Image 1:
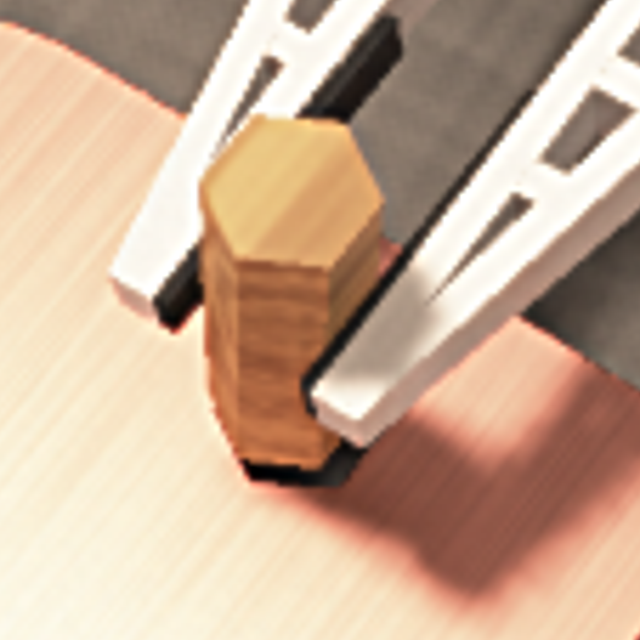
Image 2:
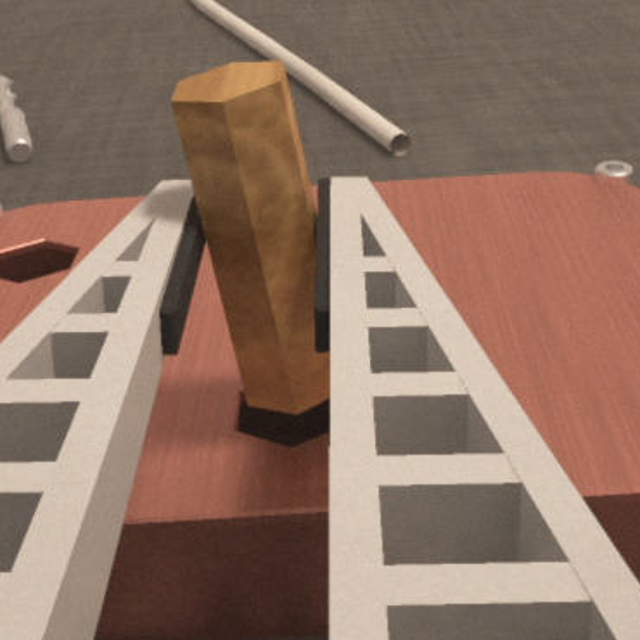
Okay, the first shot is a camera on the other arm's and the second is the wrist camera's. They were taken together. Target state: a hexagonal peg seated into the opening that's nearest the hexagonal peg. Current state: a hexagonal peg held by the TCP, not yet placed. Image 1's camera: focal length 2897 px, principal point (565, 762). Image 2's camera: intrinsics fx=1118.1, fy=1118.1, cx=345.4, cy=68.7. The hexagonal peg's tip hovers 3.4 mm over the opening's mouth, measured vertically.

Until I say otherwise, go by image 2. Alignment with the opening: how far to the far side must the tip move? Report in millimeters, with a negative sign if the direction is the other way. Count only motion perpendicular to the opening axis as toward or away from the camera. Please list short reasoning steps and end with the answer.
Image 2: tip at (298, 380), opening at (293, 407)
Image 1: tip at (286, 399), opening at (302, 415)
Let g be the gap along the axis, d the offset away from image 2's camera, and s the offset to the right in image 2
s ≈ 1.0 mm
In image 2 it looks 3.2 mm out along the axis: 0.84 g + 0.55 d = 3.2
In image 1 it looks 1.7 mm out along the axis: 0.46 g - 0.65 d + 0.6 s = 1.7
Solving: g = 3.4 mm, d = 0.7 mm
Answer: -0.7
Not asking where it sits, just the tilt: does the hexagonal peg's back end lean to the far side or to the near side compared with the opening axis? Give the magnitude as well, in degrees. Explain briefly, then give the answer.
Tip at (298, 380)
30 mm back along its center line: (248, 167)
If it were straight, that would be at (280, 161)
The difference has a component of 0.6 px to the near side
At about 3.01 px/mm, that's 0.6 / 3.01 = 0.2 mm
Its back end leans asin(0.2 / 30) = 0° that way
Answer: 0°
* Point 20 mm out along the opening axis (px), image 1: (280, 311)
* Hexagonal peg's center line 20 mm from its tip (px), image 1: (288, 306)
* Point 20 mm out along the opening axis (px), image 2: (281, 265)
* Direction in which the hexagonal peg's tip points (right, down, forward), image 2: [0.19, 0.94, 0.30]
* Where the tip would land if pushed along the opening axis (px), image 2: (300, 403)
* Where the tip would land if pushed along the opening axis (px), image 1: (290, 416)
